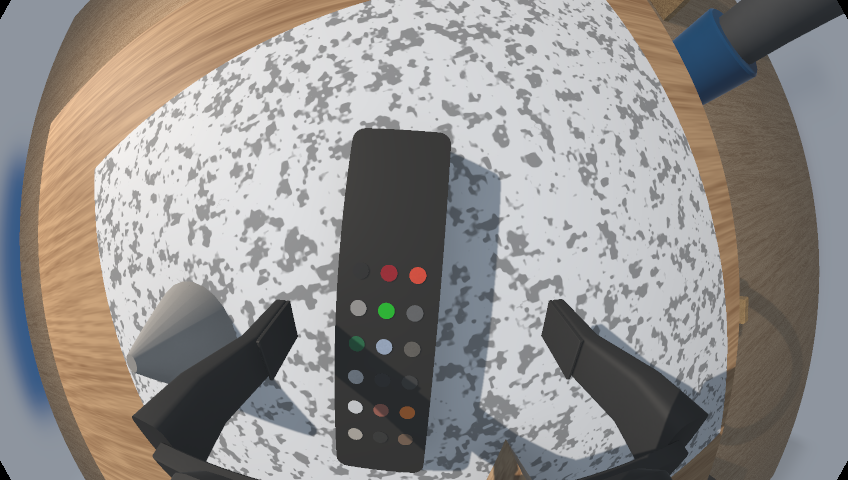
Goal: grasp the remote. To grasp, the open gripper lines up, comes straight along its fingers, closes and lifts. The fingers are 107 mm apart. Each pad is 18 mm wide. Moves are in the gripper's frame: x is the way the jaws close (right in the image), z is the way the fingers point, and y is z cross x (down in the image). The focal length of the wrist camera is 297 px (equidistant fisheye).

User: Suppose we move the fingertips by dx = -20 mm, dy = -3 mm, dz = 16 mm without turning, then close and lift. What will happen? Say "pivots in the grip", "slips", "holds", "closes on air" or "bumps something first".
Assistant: holds

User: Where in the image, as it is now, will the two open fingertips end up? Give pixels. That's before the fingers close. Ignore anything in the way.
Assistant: (268, 293) and (492, 297)
